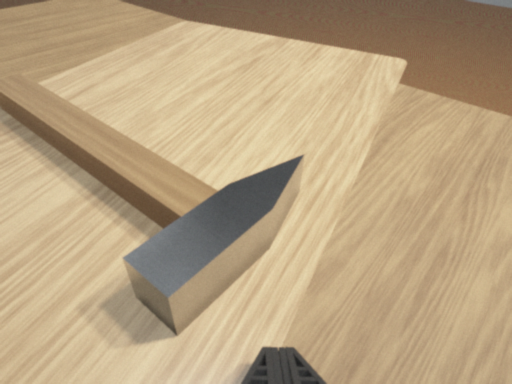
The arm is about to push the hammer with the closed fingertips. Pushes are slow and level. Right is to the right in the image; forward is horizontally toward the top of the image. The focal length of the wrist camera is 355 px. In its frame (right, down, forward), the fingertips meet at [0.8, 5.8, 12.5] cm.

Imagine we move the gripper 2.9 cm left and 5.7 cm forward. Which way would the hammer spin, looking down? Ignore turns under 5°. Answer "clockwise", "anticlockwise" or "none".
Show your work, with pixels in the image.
The push goes from [277, 358] to [210, 235].
In the image, it goes mostly up.
The center of mass is at [202, 221]. Projected to the push's height, it's at [203, 230].
The push's line passes through the center of mass.
Pushing up, through the center of mass, slides it with almost no turn.
Answer: none
